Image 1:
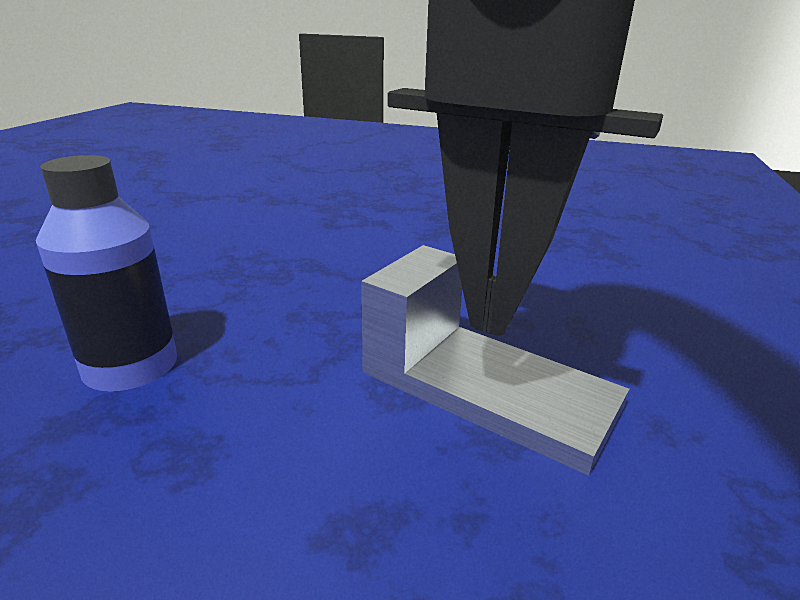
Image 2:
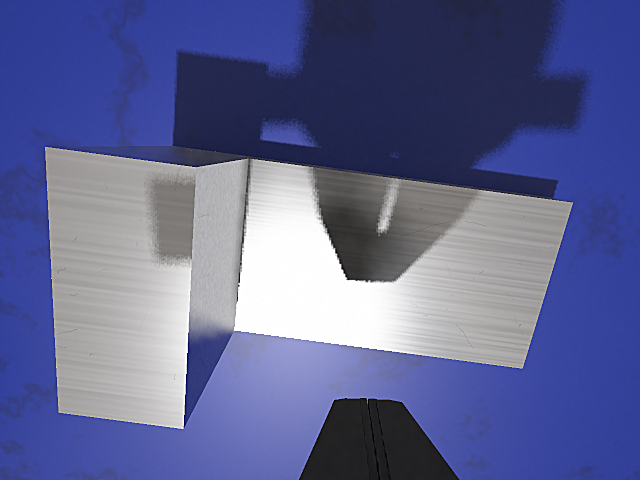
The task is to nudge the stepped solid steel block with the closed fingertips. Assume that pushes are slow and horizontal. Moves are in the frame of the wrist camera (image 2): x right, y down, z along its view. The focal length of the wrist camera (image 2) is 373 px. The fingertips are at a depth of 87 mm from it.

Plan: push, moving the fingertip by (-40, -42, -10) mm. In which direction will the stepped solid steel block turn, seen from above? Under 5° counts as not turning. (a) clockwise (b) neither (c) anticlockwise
b

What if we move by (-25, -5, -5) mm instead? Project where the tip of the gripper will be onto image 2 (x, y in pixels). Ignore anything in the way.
(257, 393)

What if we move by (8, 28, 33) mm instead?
(378, 448)

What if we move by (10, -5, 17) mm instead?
(397, 361)

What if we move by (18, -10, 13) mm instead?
(428, 345)
